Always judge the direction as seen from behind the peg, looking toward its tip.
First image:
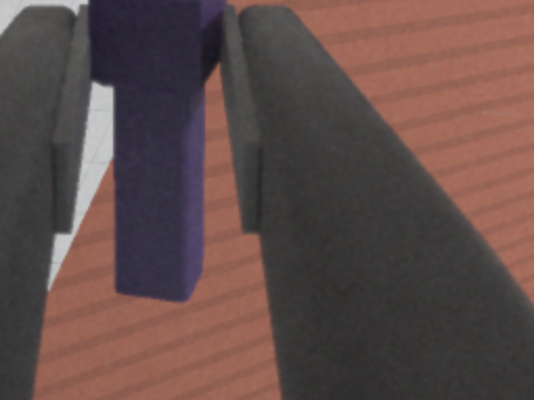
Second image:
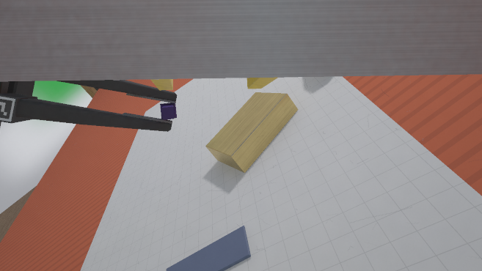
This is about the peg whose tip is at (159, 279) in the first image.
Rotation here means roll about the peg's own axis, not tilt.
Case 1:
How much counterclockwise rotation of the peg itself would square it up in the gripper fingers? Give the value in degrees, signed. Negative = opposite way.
16
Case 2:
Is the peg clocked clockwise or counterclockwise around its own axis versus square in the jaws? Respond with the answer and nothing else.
Clockwise
